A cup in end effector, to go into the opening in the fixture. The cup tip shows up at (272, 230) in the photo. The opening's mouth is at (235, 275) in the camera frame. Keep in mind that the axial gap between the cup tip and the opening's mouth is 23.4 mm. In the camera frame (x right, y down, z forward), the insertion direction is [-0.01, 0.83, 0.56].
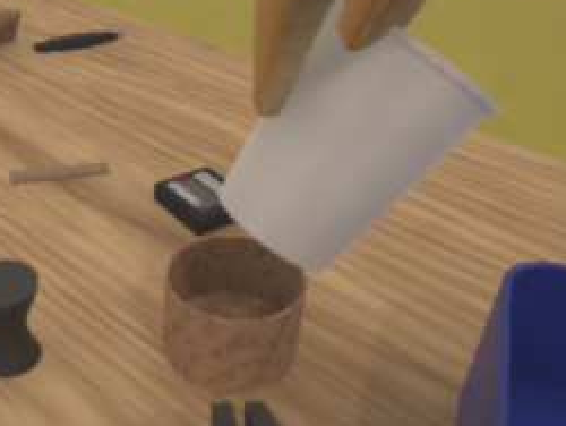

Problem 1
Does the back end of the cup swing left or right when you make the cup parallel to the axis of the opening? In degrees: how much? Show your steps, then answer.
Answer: Bottom at (272, 230)
50 mm back along its center line: (376, 94)
If it were straight, that would be at (290, 75)
The difference has a component of 92.8 px right
At about 3.7 px/mm, that's 92.8 / 3.7 = 25.1 mm
Its back end leans asin(25.1 / 50) = 30° that way, so its bottom points left
So: Left, 30 degrees

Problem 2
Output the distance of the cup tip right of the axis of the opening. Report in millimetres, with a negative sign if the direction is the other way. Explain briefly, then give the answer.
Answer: Bottom at (272, 230), opening at (235, 275)
Gap along the axis ≈ 23.4 mm
Pushed straight in, it lands at (265, 289)
Its miss has a component of 31.4 px right
Scale that way ≈ 3.04 px/mm
Offset = 31.4 / 3.04 = 10.3 mm
So: 10.3

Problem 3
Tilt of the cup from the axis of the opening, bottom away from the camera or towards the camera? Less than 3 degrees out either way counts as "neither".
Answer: Towards

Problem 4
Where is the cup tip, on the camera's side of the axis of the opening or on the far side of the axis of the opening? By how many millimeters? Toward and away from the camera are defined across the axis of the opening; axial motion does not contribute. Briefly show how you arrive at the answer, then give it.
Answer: Bottom at (272, 230), opening at (235, 275)
Gap along the axis ≈ 23.4 mm
Pushed straight in, it lands at (265, 289)
Its miss has a component of 10.7 px towards the camera
Scale that way ≈ 1.89 px/mm
Offset = 10.7 / 1.89 = 5.7 mm
So: Camera's side, 5.7 mm

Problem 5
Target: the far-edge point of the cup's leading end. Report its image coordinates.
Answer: (264, 208)

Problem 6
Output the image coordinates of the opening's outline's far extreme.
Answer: (240, 236)

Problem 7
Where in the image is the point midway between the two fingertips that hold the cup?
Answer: (294, 105)

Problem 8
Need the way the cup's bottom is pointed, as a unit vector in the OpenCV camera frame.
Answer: [-0.55, 0.78, 0.31]
